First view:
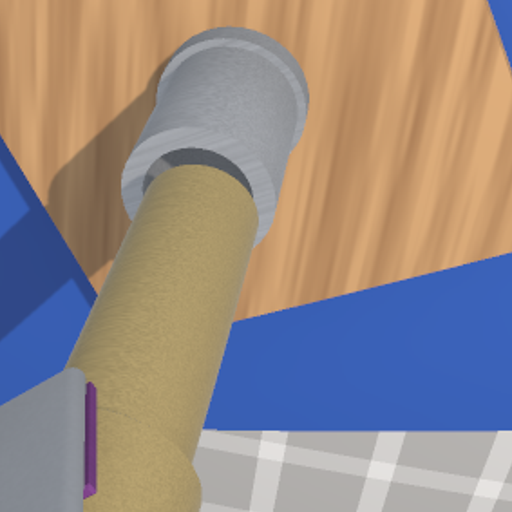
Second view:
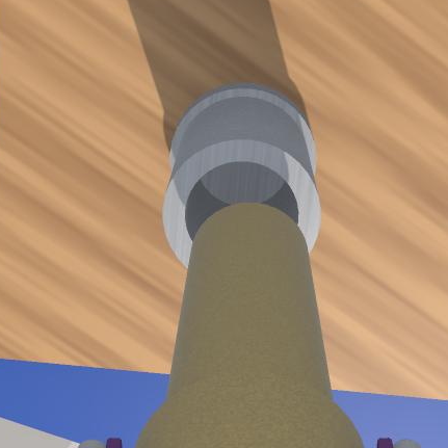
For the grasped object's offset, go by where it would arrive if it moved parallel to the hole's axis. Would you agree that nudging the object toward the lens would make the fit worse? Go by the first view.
Yes
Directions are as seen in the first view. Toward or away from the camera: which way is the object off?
Toward the camera
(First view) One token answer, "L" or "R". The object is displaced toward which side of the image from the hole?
R
